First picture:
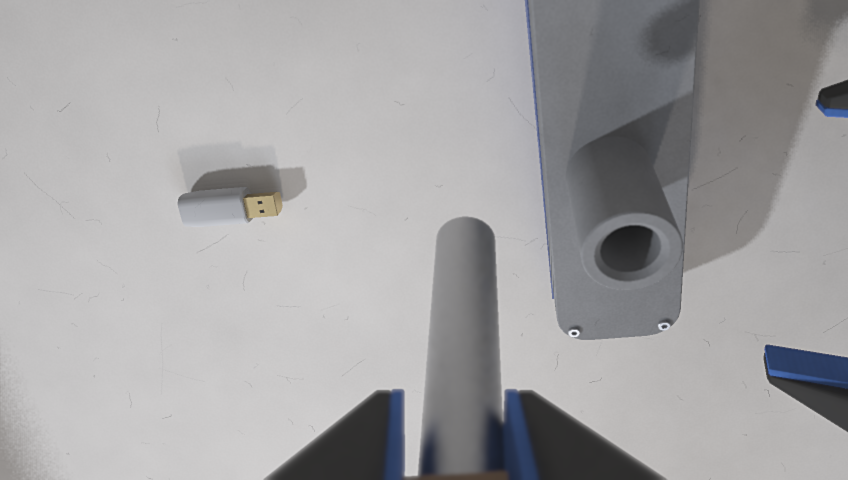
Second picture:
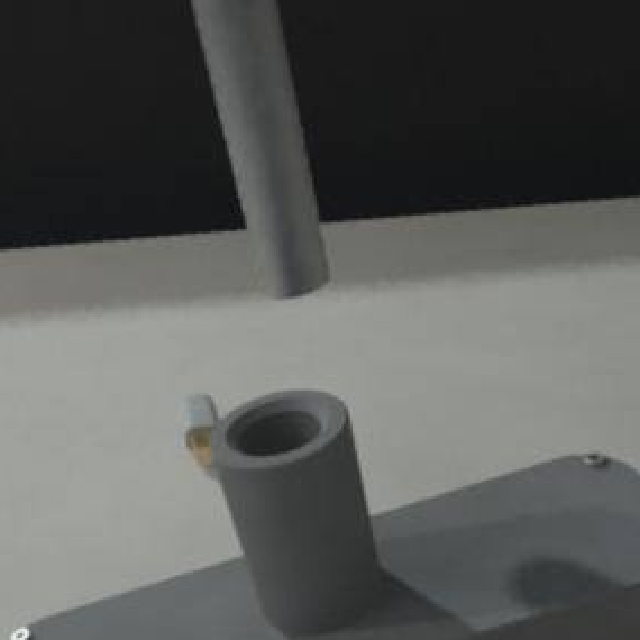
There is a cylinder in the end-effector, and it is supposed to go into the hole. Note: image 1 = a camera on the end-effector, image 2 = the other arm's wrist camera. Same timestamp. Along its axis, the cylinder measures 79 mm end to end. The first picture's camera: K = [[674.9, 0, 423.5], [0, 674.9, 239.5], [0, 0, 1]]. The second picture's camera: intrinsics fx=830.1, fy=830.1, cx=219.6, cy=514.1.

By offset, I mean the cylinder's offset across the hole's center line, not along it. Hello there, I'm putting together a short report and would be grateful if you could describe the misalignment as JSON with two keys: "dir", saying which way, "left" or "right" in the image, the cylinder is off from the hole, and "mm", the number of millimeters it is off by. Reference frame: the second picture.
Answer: {"dir": "right", "mm": 9.6}
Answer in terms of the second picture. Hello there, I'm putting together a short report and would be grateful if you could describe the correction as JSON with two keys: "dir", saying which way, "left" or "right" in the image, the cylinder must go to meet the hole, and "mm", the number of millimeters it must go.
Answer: {"dir": "left", "mm": 9.6}
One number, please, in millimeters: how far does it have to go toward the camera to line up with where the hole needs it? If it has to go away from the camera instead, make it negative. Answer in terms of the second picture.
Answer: +41.0 mm
